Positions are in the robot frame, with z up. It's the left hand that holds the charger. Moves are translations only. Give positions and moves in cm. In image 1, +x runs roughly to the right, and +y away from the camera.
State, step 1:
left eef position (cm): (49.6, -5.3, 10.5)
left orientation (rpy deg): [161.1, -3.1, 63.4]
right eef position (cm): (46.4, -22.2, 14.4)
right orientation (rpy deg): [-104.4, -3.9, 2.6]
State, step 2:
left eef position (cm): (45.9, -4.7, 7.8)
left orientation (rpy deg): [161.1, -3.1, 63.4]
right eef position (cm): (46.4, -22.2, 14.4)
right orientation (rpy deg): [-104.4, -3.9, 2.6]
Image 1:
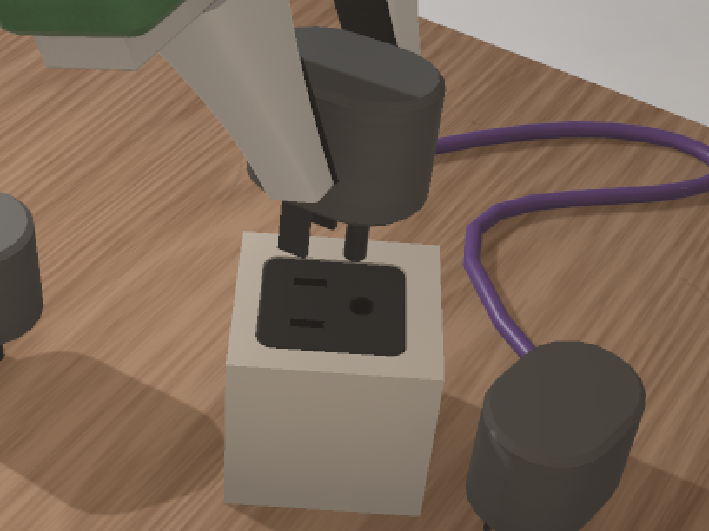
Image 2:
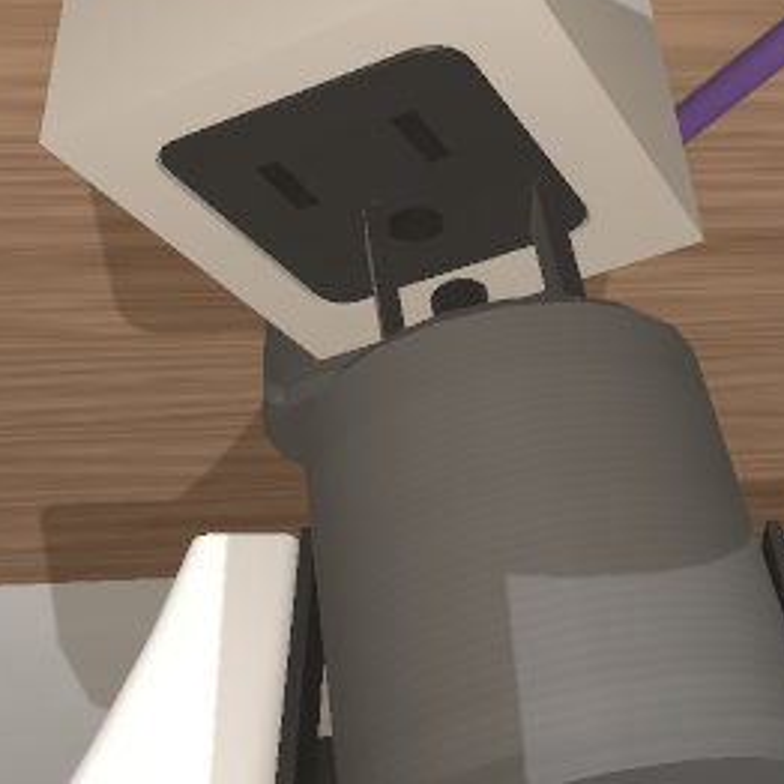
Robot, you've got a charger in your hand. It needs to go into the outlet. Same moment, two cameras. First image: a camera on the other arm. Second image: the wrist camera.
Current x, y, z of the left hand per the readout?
(45.9, -4.7, 7.8)
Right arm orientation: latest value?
[-104.4, -3.9, 2.6]
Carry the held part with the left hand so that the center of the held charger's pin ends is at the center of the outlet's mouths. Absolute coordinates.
(46.1, -5.4, 6.9)
